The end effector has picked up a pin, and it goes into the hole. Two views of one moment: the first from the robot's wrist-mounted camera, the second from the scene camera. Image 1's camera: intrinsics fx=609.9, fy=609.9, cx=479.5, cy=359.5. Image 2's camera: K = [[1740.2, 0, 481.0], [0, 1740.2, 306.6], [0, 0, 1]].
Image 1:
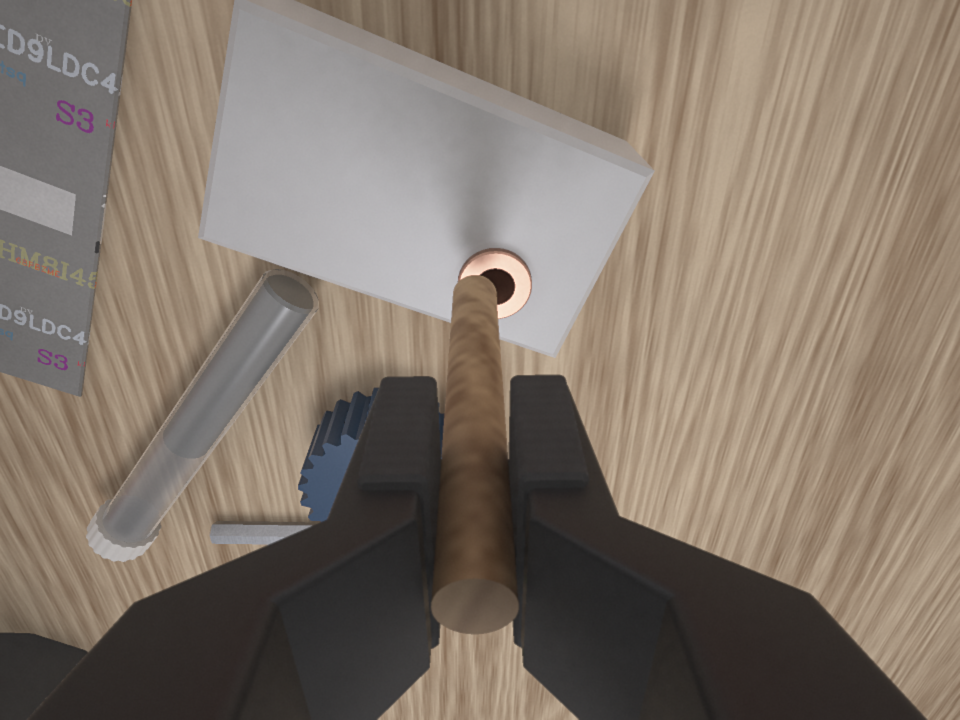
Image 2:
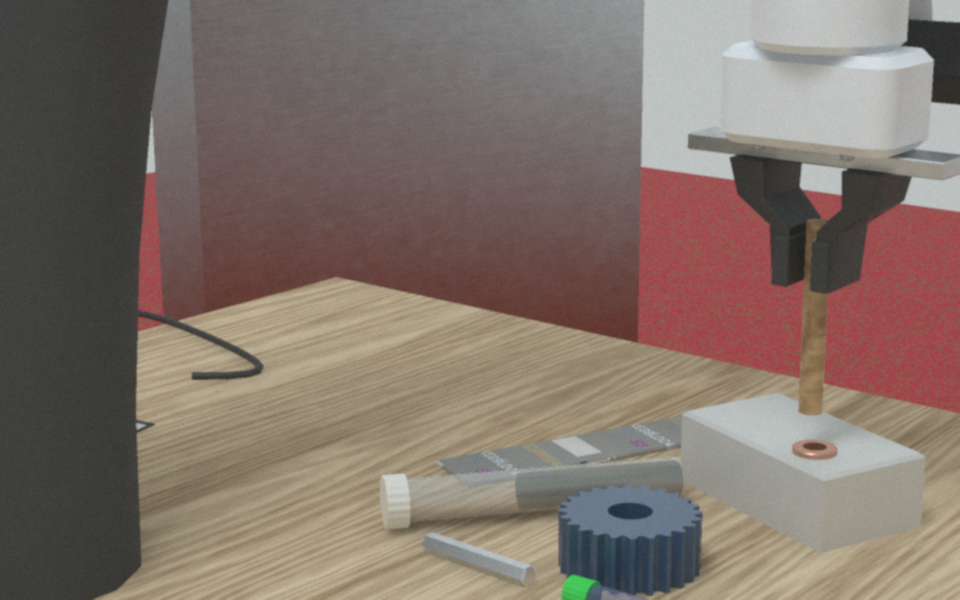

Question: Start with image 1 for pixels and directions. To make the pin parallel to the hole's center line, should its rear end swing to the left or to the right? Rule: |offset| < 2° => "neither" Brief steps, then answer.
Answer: Tip at (474, 295)
50 mm back along its center line: (474, 466)
If it were straight, that would be at (474, 466)
The difference has a component of 0.0 px to the left
At about 7.86 px/mm, that's 0.0 / 7.86 = 0.0 mm
Its rear end leans asin(0.0 / 50) = 0° that way
=> neither

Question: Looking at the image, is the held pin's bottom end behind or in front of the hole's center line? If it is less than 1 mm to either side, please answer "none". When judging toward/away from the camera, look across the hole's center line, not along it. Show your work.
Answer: Image 1: tip at (474, 295), hole at (494, 287)
Image 2: tip at (810, 411), hole at (814, 446)
Let g be the gap along the axis, d the offset away from image 1's camera, and s the offset to the right in image 1
s ≈ -4.2 mm
In image 1 it looks 1.3 mm out along the axis: 0.42 g + 0.91 d + 0.03 s = 1.3
In image 2 it looks 12.4 mm out along the axis: 0.94 g - 0.3 d - 0.15 s = 12.4
Solving: g = 11.3 mm, d = -3.7 mm
=> in front
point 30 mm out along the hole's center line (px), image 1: (499, 360)
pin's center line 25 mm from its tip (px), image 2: (813, 345)
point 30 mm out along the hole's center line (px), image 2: (818, 367)
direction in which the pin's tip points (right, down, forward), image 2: [0.01, 0.96, 0.26]
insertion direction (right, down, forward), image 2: [0.01, 0.96, 0.26]
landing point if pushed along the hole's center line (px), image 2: (808, 441)
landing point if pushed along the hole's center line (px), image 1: (474, 271)

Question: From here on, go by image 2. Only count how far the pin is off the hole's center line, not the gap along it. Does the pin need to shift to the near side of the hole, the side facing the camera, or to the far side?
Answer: near

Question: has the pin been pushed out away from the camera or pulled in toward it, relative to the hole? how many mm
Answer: pushed out away from the camera, 5.2 mm
